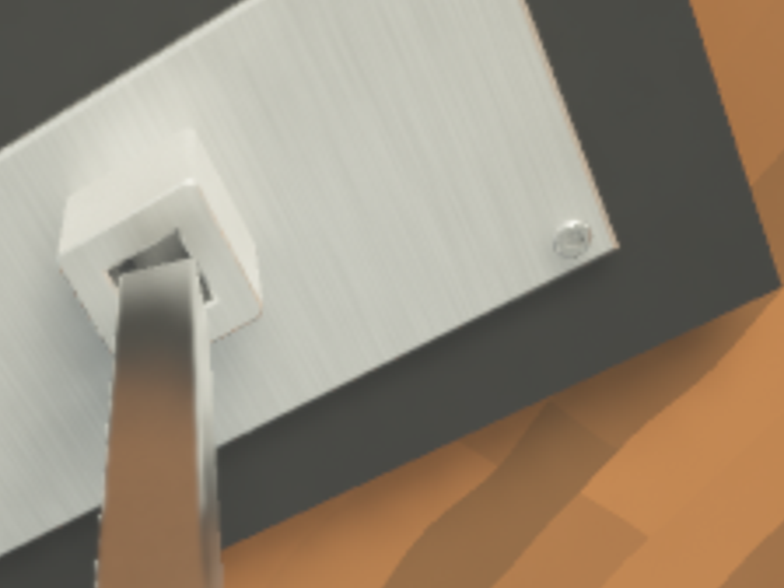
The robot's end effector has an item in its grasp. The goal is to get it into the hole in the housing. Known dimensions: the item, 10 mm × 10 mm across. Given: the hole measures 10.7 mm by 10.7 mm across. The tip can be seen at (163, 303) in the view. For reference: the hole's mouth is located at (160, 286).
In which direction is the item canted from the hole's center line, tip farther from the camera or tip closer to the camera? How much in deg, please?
0 degrees
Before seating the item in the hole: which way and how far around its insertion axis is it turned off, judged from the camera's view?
clockwise 17°
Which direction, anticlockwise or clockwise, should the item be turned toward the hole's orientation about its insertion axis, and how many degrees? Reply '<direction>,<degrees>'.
anticlockwise,17
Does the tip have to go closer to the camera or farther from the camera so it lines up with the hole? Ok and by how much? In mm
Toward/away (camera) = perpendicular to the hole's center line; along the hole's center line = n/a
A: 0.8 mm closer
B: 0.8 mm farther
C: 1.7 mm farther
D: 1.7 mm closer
C
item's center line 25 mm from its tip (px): (163, 385)
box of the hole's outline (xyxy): [106, 232, 213, 338]
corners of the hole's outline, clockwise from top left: (106, 272), (176, 232), (213, 300), (144, 338)
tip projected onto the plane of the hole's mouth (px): (164, 274)
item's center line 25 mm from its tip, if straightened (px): (163, 385)
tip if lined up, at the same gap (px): (159, 316)
